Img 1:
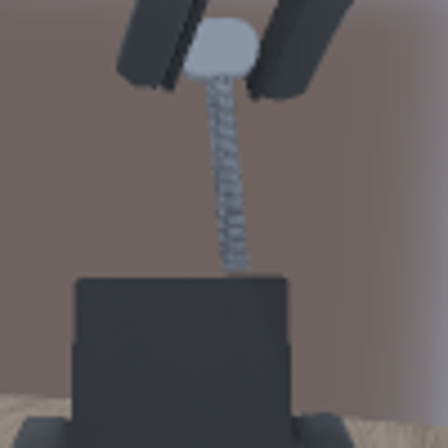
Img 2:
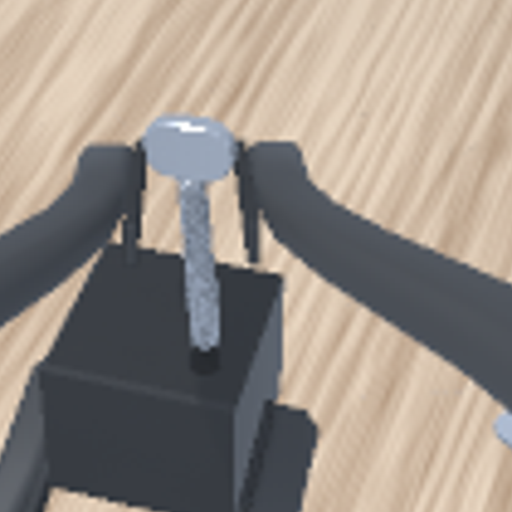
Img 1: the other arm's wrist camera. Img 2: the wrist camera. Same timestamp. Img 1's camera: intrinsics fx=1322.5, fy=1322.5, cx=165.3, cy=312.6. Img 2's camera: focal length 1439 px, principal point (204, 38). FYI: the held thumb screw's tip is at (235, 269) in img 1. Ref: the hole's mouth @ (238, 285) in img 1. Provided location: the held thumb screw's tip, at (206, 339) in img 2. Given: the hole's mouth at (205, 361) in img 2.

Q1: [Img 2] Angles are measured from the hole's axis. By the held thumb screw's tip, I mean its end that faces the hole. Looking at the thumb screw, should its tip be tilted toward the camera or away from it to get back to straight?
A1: away
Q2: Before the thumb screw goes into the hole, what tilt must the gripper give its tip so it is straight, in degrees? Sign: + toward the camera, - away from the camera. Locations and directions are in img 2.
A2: -2°
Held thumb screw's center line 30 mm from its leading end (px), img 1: (216, 60)
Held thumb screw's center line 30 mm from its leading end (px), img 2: (190, 159)
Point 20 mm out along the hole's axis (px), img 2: (204, 250)
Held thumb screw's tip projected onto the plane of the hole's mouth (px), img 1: (235, 287)
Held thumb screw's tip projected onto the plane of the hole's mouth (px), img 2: (206, 352)
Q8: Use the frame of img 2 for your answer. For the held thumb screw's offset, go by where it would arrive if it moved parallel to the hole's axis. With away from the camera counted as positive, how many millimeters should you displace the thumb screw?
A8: -1.5 mm
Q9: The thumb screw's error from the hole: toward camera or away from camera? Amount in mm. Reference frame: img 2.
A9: Away from camera, 1.5 mm.
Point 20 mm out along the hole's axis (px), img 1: (236, 142)
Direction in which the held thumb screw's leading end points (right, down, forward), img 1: [0.08, 0.98, -0.19]
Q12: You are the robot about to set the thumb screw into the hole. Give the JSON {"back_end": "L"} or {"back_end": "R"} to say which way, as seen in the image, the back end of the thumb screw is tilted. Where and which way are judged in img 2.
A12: {"back_end": "L"}
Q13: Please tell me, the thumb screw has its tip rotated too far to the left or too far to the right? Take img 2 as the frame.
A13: Too far to the right.
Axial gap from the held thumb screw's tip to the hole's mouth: 2.6 mm
